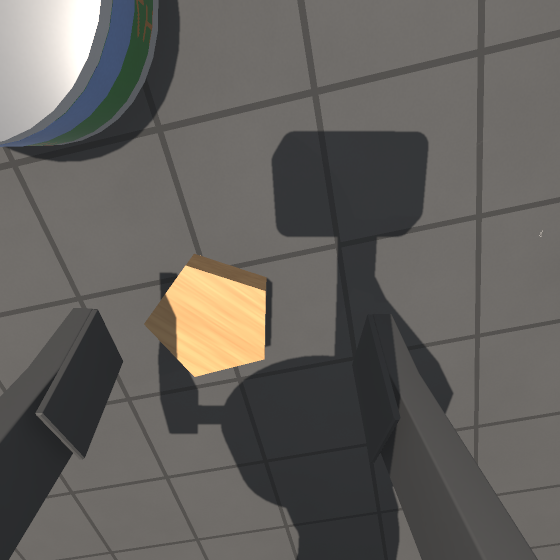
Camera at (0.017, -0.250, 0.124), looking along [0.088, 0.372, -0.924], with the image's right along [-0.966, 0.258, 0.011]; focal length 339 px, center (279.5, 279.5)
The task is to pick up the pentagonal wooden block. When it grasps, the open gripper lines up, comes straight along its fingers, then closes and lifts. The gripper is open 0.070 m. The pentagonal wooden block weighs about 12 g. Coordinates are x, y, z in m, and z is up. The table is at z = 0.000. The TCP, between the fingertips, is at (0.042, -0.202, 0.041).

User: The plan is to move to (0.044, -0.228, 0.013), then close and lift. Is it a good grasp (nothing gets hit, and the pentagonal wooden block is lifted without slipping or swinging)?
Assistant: No

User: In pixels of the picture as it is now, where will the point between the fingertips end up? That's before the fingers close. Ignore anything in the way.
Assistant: (214, 231)
